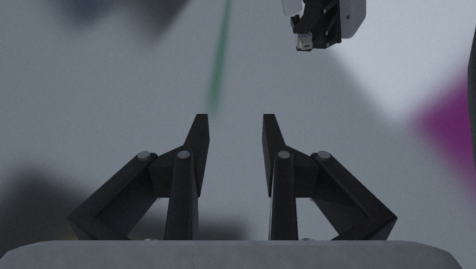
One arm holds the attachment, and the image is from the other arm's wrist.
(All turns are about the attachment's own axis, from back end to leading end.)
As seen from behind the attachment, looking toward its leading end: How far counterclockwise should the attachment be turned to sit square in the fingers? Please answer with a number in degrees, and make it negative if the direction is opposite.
-10
